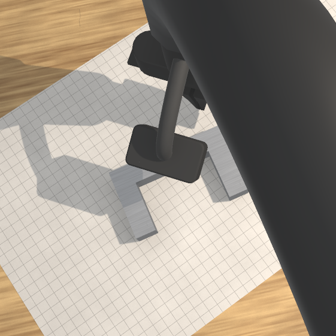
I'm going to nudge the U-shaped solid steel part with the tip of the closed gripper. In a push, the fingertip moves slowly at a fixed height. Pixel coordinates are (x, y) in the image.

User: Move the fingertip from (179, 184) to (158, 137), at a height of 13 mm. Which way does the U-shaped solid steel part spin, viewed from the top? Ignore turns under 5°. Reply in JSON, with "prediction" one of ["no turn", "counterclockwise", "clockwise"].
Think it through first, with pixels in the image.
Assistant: In the image, it goes mostly up.
The center of mass is at (175, 174).
The push's line passes through the center of mass.
Pushing up, through the center of mass, slides it with almost no turn.
Answer: {"prediction": "no turn"}
